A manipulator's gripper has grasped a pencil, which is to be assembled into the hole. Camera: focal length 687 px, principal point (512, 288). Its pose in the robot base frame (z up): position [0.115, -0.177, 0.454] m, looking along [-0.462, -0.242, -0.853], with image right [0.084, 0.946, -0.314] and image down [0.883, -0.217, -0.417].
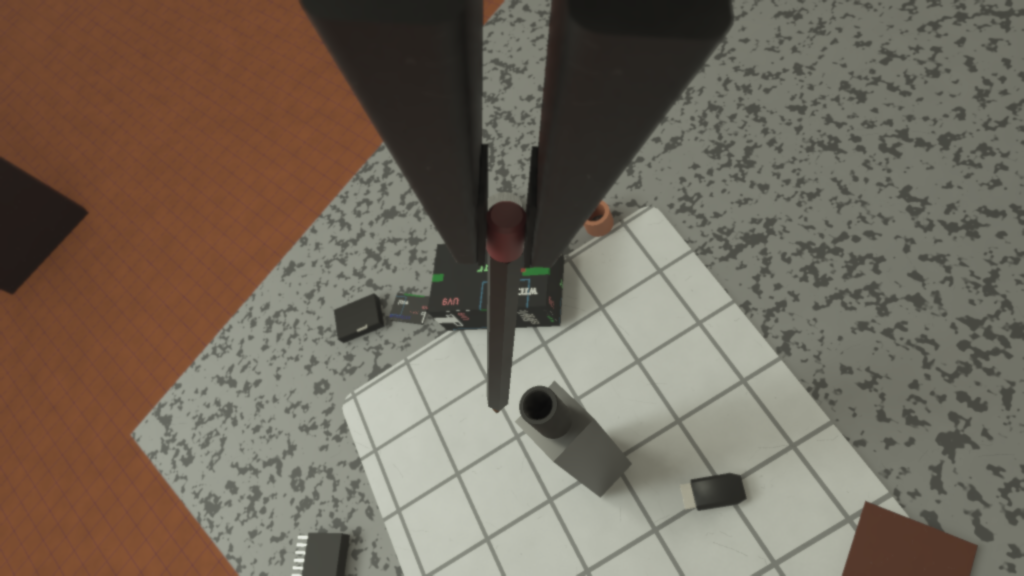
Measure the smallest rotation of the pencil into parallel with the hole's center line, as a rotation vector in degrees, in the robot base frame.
[20, 0, 0]
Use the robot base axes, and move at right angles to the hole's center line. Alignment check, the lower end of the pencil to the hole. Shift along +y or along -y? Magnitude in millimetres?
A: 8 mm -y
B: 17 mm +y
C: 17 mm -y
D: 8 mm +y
D
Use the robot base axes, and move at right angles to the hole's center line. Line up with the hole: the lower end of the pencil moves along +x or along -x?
-x
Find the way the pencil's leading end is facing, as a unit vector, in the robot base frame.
[0.00, -0.35, -0.94]
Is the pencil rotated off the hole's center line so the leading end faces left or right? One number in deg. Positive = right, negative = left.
-20.3
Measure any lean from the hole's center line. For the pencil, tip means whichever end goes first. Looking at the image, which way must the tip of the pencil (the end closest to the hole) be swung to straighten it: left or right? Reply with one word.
right
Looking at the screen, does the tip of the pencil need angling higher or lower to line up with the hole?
Higher
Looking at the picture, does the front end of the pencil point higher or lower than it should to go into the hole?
lower
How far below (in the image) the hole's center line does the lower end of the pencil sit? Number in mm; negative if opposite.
14
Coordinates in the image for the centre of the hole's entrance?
(538, 404)
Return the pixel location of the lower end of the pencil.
(496, 412)
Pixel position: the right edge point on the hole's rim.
(552, 403)
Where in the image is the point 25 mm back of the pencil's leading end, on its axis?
(497, 392)
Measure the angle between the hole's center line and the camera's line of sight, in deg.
22.8 deg
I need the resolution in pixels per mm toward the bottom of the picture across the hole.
2.0
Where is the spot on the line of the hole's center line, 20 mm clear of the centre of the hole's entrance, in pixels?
(525, 393)
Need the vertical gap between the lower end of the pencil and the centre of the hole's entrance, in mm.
41 mm
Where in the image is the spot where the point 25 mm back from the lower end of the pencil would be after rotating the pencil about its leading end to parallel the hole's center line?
(475, 395)
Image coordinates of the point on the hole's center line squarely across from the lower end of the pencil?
(511, 379)
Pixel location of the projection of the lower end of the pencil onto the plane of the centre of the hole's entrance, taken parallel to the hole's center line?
(525, 434)
